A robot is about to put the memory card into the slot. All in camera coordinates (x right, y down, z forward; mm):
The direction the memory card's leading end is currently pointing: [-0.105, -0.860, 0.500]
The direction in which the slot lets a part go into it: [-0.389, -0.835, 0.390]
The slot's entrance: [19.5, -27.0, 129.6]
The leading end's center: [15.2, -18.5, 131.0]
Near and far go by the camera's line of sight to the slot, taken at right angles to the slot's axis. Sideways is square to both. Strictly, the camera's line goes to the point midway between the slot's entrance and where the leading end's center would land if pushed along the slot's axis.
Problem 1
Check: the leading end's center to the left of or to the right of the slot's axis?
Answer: Left
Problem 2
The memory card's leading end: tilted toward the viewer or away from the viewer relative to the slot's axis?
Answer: Away
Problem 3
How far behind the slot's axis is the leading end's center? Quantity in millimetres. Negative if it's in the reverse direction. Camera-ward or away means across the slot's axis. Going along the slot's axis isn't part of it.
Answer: +1.8
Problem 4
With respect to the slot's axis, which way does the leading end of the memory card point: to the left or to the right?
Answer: Right
